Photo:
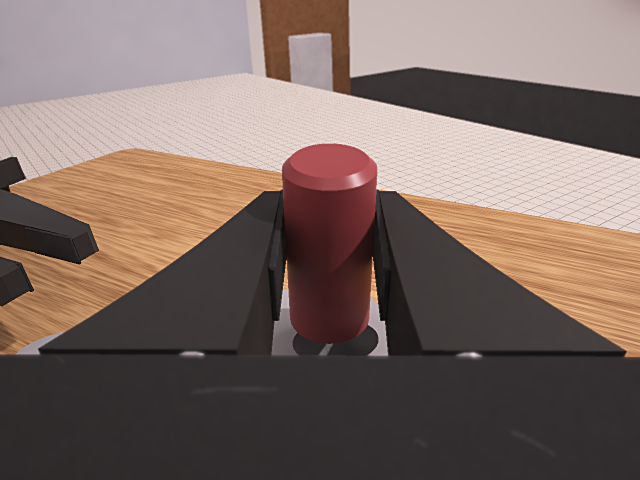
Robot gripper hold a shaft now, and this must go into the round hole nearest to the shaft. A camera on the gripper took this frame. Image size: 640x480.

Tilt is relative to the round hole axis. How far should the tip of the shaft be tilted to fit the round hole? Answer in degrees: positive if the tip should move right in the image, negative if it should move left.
+3°
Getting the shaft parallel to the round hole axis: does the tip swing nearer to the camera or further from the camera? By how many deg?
14 degrees nearer
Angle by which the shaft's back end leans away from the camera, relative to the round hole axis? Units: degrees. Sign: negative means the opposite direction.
-14
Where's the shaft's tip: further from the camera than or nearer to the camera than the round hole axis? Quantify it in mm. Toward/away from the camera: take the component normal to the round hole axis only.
6.5 mm further
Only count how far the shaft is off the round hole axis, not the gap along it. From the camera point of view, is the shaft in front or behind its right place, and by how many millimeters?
Behind, 6.5 mm
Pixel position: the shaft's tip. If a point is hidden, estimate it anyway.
[329, 320]
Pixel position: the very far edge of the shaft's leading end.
[328, 299]
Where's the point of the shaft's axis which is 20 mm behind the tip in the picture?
[329, 262]
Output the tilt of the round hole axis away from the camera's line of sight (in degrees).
59
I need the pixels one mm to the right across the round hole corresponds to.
3.7
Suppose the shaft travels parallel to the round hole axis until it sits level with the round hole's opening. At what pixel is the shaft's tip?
[330, 327]
